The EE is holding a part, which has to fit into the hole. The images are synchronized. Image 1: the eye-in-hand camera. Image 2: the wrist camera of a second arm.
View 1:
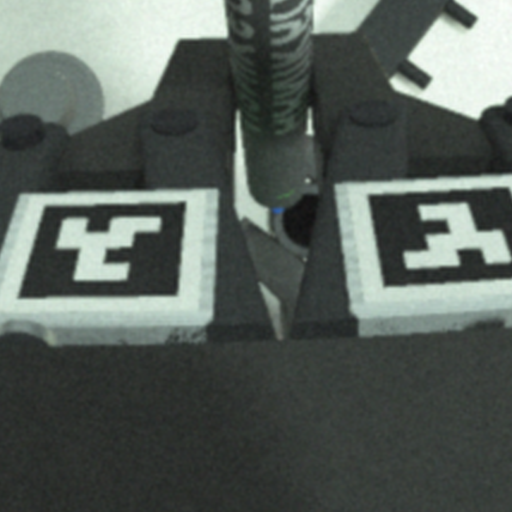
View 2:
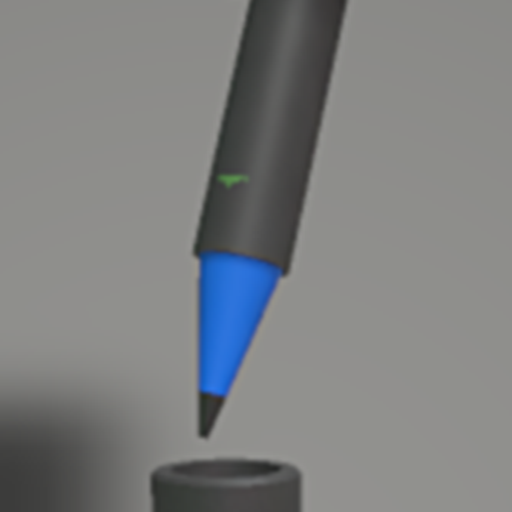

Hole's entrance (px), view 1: (309, 220)
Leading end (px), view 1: (277, 211)
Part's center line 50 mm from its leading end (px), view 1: (272, 91)
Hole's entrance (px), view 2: (225, 468)
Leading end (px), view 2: (203, 438)
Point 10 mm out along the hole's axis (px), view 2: (224, 349)
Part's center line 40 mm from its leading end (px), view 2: (295, 16)
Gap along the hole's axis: 2 mm
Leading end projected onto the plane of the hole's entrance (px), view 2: (203, 460)
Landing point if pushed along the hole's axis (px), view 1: (277, 211)
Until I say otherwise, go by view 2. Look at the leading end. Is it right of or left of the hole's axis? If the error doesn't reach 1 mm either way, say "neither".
Left
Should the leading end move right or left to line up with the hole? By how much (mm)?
Right, 2 mm
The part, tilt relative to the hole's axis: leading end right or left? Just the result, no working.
Left
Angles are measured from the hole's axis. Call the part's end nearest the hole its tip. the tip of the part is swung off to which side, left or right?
left
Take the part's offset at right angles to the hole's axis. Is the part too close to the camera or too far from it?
Too far
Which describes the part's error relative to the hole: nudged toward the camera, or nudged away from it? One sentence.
It's nudged away from the camera.
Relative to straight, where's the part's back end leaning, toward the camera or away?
It's leaning away from the camera.
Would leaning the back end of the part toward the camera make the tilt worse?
No
